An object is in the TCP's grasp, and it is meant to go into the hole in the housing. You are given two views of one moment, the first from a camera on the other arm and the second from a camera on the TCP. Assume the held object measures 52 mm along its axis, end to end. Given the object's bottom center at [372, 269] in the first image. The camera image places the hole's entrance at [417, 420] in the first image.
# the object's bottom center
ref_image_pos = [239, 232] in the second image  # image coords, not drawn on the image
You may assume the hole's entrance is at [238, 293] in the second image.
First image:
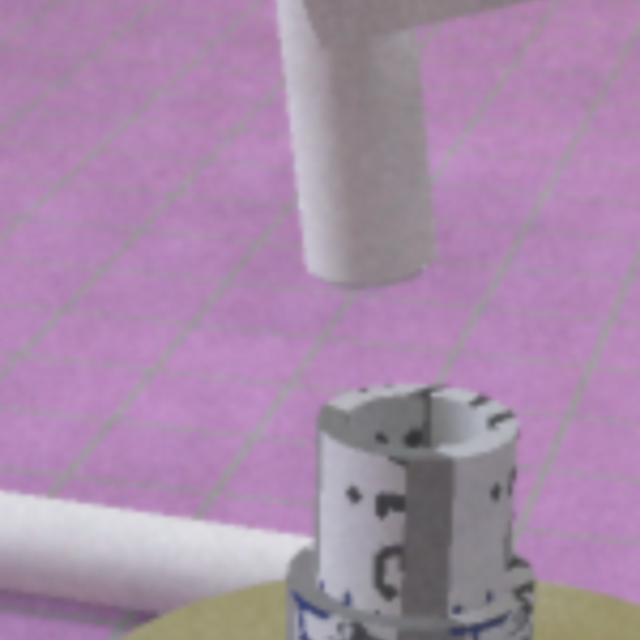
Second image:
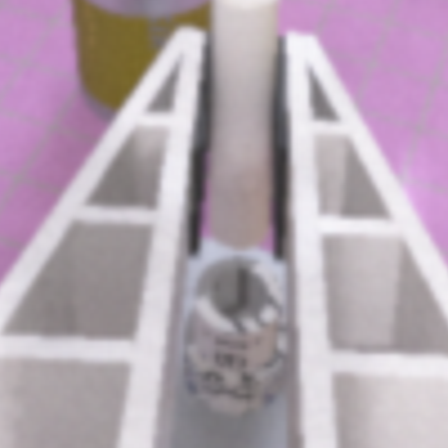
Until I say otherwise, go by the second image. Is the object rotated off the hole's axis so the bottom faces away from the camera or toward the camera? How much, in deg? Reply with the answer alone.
Toward, 7°
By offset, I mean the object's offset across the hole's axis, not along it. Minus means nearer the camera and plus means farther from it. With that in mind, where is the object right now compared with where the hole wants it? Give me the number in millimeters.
+4 mm
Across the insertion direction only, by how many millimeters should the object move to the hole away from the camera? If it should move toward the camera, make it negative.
-4 mm
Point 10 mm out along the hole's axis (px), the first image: [422, 297]
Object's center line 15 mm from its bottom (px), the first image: [353, 77]
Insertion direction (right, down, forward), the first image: [-0.04, 0.93, 0.37]
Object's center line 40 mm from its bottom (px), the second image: [244, 45]
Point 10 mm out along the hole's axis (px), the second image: [240, 260]
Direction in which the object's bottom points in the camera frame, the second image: [-0.01, 0.84, 0.55]
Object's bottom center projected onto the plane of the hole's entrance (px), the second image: [237, 274]
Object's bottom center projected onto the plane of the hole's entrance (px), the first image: [367, 423]
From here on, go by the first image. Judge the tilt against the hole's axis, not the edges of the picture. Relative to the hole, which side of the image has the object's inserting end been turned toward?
Right
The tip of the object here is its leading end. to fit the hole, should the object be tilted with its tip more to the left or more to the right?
left
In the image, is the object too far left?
Yes
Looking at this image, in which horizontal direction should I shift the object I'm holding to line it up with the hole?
To the right.
